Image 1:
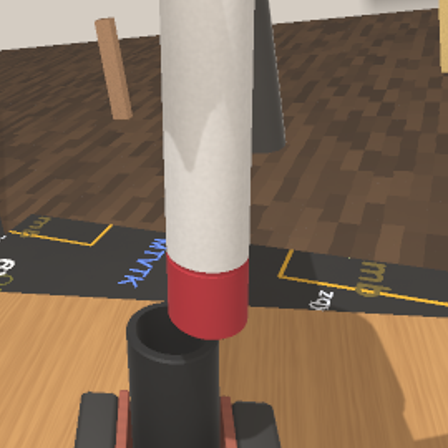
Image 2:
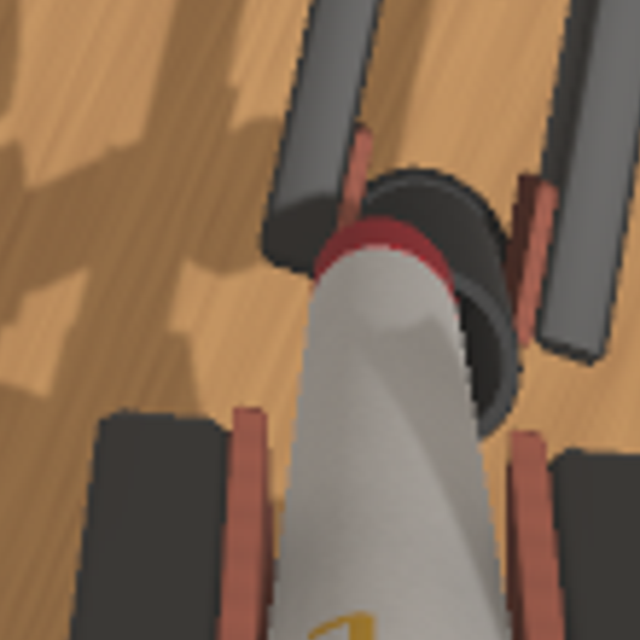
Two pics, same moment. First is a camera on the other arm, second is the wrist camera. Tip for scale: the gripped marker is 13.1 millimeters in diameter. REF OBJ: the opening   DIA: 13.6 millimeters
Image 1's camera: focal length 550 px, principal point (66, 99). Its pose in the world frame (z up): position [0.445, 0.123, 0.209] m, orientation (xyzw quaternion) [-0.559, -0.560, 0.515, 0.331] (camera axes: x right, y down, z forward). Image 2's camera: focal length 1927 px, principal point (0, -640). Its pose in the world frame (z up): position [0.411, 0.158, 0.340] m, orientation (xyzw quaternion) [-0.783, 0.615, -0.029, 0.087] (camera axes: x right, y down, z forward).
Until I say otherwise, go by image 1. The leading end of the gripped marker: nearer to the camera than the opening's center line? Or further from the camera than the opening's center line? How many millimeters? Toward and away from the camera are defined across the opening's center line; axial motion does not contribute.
nearer, 6 mm
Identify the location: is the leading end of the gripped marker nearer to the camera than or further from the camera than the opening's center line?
nearer
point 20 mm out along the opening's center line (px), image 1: (168, 233)
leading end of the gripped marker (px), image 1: (207, 317)
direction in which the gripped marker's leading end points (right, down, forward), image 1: [0.08, 0.95, 0.29]
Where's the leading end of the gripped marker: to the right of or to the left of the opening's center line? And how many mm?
right, 6 mm
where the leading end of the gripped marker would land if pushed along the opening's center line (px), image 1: (207, 355)
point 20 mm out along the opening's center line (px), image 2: (437, 428)
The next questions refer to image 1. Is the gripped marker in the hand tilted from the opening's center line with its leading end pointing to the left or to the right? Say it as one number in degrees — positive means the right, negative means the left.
0
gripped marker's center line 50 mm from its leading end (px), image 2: (386, 468)
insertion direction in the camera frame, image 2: [0.19, 0.19, 0.96]
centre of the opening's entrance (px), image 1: (171, 329)
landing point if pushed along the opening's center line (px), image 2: (382, 268)
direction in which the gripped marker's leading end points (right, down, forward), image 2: [0.19, 0.22, 0.96]
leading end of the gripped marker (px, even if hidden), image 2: (382, 290)
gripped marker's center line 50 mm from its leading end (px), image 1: (206, 27)
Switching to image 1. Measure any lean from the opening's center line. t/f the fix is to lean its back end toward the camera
false
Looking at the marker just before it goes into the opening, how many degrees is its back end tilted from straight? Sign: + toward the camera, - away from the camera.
+2°
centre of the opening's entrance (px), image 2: (430, 357)
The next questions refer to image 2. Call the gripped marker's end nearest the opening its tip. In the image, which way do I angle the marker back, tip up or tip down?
Tip up
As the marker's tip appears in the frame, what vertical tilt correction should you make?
Tip tilted up
